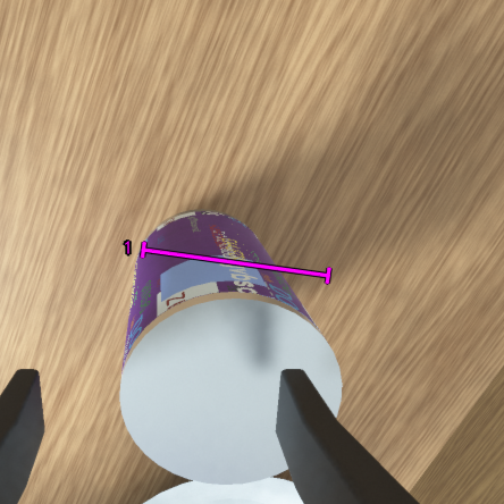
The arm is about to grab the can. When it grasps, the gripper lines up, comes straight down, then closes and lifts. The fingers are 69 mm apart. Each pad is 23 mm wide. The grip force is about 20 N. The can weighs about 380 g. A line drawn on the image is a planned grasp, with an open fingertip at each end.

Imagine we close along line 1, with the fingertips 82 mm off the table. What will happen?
It slips out as the fingers close.
